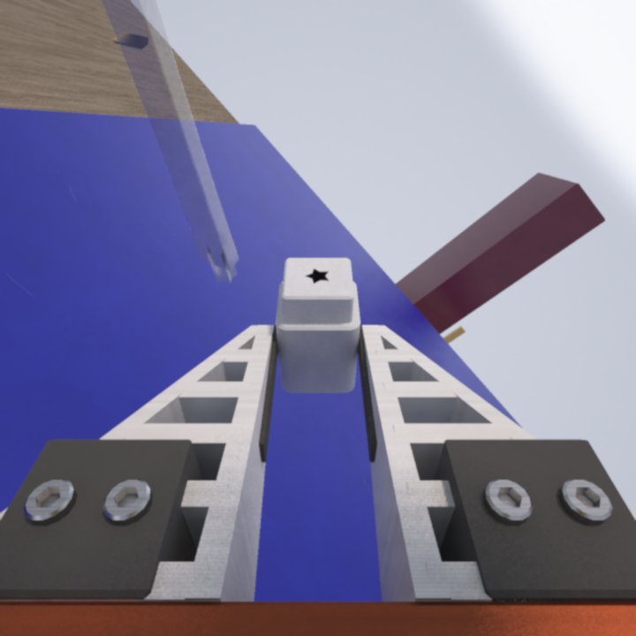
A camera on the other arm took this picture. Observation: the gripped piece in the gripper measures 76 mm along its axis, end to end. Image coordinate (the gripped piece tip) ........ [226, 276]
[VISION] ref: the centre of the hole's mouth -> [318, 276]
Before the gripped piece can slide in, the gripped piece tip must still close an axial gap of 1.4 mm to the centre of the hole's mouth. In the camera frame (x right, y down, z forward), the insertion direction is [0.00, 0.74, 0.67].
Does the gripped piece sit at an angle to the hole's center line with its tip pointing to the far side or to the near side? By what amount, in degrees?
17° to the far side
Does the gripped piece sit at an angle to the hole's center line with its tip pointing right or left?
right
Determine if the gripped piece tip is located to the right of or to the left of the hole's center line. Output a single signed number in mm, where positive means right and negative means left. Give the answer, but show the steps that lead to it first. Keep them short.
Tip at [226, 276], hole at [318, 276]
Gap along the axis ≈ 1.4 mm
Pushed straight in, it lands at [227, 282]
Its miss has a component of 90.7 px left
Scale that way ≈ 5.44 px/mm
Offset = 90.7 / 5.44 = 16.7 mm
Answer: -16.7
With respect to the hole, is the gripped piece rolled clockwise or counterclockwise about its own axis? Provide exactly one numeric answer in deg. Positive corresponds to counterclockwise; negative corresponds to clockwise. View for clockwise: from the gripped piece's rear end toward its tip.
-24
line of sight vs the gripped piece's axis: 38°
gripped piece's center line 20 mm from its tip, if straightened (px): [207, 168]
